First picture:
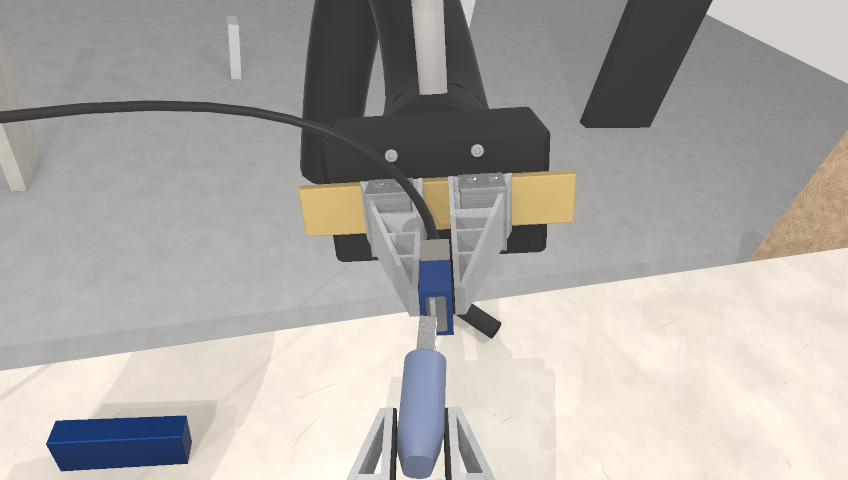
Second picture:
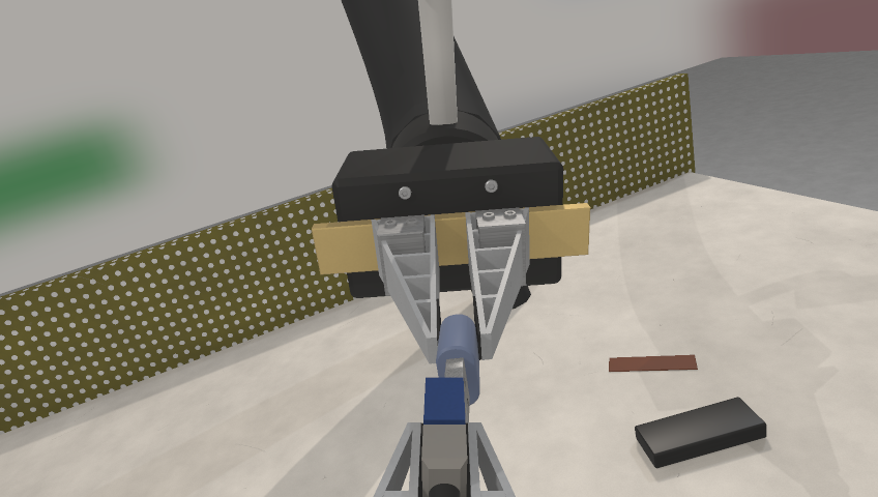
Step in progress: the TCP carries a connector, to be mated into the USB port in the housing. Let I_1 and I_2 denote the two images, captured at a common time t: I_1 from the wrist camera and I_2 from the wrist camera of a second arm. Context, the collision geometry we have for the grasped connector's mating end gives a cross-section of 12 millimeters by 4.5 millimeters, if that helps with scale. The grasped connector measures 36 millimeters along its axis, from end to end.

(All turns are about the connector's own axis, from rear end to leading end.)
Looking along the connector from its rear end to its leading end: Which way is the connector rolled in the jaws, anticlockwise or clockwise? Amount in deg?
Clockwise, 4 degrees
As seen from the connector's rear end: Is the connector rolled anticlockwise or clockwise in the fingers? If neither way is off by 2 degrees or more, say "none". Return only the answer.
Clockwise
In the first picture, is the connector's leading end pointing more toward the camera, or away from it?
Away
